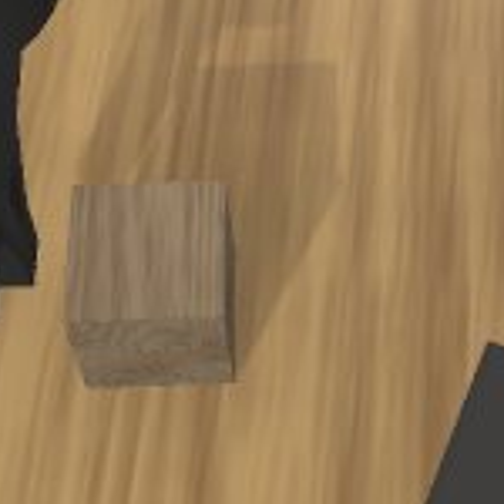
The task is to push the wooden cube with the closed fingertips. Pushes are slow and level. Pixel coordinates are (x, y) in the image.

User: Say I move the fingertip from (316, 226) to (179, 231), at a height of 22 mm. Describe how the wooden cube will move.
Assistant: It slides, and turns counterclockwise by about 20° (seen from above).
